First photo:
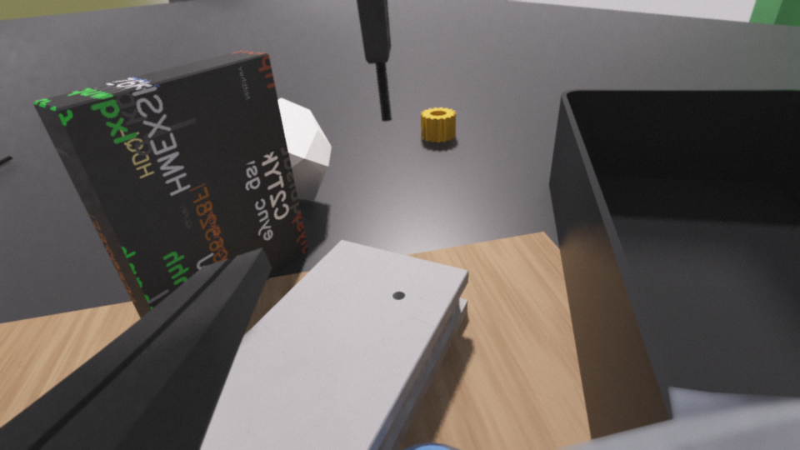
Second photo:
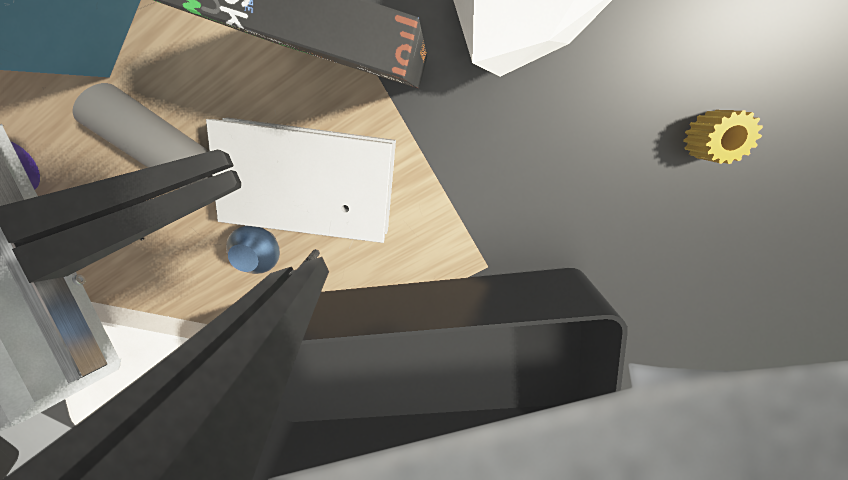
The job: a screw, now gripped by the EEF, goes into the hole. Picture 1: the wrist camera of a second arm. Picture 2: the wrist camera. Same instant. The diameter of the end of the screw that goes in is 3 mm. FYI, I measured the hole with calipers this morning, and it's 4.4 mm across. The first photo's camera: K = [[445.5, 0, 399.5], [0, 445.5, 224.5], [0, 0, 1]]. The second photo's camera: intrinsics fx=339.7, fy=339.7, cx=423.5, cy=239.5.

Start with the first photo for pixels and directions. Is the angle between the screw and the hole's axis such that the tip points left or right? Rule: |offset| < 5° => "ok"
ok
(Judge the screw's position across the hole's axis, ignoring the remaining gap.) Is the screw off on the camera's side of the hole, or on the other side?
the other side
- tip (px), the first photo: [386, 120]
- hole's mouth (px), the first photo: [398, 295]
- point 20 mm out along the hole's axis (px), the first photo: [395, 247]
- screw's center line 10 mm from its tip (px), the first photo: [382, 82]
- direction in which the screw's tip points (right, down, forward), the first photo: [0.09, 0.87, 0.49]
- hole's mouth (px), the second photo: [345, 208]
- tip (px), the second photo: [316, 252]
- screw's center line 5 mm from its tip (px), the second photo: [311, 257]
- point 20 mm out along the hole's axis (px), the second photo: [334, 221]
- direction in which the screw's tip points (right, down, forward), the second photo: [0.00, -0.33, 0.94]
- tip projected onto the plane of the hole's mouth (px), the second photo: [352, 206]
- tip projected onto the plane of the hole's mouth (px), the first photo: [399, 287]
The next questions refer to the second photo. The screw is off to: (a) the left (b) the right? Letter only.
b
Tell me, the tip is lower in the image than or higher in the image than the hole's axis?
higher
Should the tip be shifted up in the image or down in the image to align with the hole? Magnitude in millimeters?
down, 1.3 mm
